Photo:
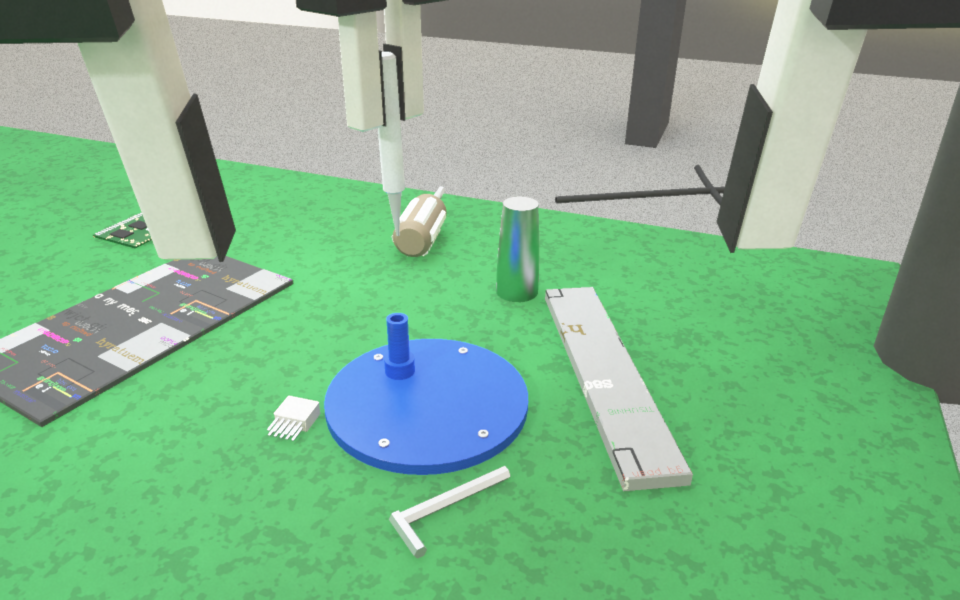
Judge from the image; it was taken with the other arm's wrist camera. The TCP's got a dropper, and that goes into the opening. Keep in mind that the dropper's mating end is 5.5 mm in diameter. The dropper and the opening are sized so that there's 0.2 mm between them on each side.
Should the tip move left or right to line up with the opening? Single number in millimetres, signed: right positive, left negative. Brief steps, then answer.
Tip at [397, 235], opening at [397, 318]
Gap along the axis ≈ 37.0 mm
Pushed straight in, it lands at [401, 315]
Its miss has a component of 4.8 px right
Scale that way ≈ 2.41 px/mm
Offset = 4.8 / 2.41 = 2.0 mm
So: -2.0

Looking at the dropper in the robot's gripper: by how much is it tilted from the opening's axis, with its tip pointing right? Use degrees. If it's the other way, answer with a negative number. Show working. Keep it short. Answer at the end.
Tip at [397, 235]
50 mm back along its center line: [387, 110]
If it were straight, that would be at [391, 109]
The difference has a component of 3.8 px left
At about 2.81 px/mm, that's 3.8 / 2.81 = 1.4 mm
Its top leans asin(1.4 / 50) = 2° that way, so its tip points right
So: +2

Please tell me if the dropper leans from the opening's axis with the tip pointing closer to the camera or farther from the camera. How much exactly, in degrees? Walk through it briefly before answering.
Tip at [397, 235]
50 mm back along its center line: [387, 110]
If it were straight, that would be at [391, 109]
The difference has a component of 0.9 px closer to the camera
At about 0.78 px/mm, that's 0.9 / 0.78 = 1.2 mm
Its top leans asin(1.2 / 50) = 1° that way, so its tip points farther from the camera
So: 1° farther

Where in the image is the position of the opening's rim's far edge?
[397, 314]

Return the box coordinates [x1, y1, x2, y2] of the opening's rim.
[390, 314, 404, 322]

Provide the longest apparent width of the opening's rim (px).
14

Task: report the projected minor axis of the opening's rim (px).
7

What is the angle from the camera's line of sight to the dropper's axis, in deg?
64

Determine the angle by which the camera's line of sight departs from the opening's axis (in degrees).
58

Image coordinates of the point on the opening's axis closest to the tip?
[392, 237]
